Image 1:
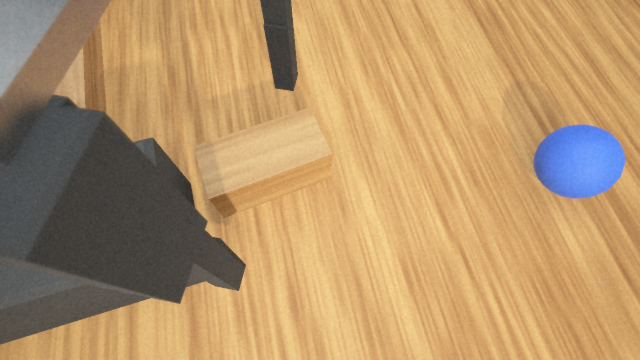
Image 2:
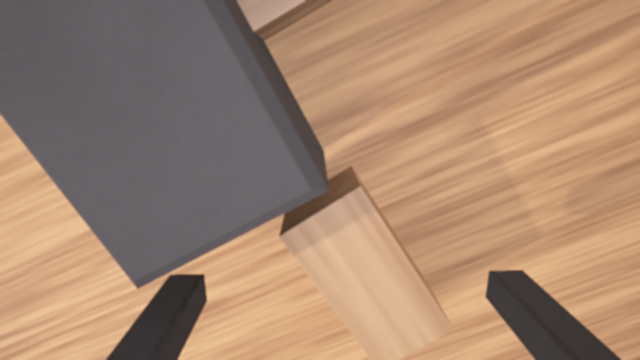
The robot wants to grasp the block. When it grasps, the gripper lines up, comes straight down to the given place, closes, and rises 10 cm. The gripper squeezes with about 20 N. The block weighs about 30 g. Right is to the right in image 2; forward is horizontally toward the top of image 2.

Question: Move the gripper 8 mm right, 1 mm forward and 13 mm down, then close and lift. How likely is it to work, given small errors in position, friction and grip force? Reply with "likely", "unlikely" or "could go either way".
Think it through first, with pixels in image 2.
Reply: Open fingertips: [237, 264] and [490, 261]
Their height above the table: 12 mm
Way in: clear.
The fingers overlap it by 16 mm from their tips.
Width at the pads: 41 mm
Once gripped, the pads press on it about 15° from head-on.
Weight: about 30 g
Center of mass: [364, 264], 0 mm horizontally from the middle of where it's gripped
The pads can hold that.
Answer: likely
